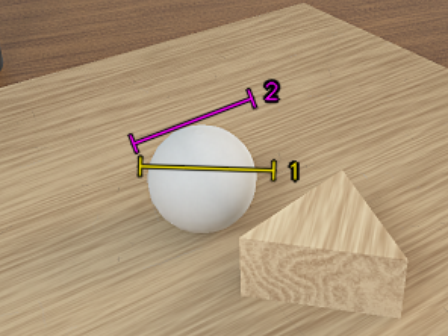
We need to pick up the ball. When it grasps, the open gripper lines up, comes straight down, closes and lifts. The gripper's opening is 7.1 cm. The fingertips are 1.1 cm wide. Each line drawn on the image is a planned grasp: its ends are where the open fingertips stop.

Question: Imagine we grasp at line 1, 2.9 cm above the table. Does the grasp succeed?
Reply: Yes
